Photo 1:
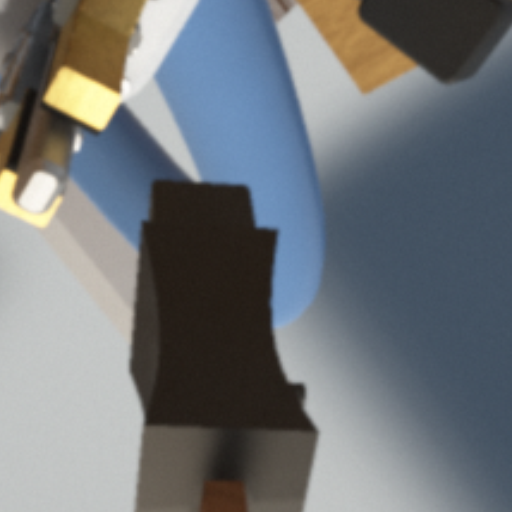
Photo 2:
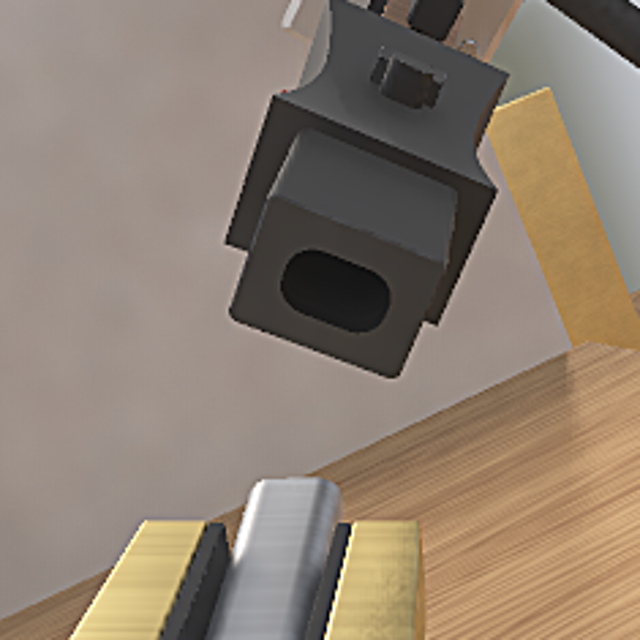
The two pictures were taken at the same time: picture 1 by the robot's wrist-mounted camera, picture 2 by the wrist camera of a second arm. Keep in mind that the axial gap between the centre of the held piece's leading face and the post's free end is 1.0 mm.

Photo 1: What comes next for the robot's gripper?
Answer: Swing the held piece's tail end 3 degrees left, pivoting on its leading end. Roll it 25 degrees clockwise, as seen from its tail end. Move the held piece 28.0 mm left and 3.8 mm closer to the camera. Then push it straight on.
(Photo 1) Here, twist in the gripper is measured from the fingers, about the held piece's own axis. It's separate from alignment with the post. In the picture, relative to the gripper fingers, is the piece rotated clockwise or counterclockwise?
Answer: It's rotated clockwise.
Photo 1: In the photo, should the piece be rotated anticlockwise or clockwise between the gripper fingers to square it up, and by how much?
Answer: It should be rotated 6° anticlockwise between the fingers.
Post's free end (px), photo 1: (38, 192)
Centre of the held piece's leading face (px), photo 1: (195, 232)
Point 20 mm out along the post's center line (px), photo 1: (22, 257)
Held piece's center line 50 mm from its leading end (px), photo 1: (211, 425)
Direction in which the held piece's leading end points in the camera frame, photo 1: [-0.08, -0.53, 0.84]
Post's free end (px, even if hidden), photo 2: (299, 496)
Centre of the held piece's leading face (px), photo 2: (336, 292)
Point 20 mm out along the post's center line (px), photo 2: (320, 415)
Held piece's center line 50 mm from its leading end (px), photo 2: (385, 135)
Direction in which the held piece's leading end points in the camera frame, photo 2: [0.01, 0.57, -0.82]
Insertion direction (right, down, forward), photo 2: [0.04, 0.54, -0.84]
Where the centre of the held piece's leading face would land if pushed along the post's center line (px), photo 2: (334, 296)
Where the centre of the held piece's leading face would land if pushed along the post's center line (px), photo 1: (195, 229)
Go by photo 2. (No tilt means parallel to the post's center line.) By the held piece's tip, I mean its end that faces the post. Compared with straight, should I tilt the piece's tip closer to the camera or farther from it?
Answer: Closer to the camera.
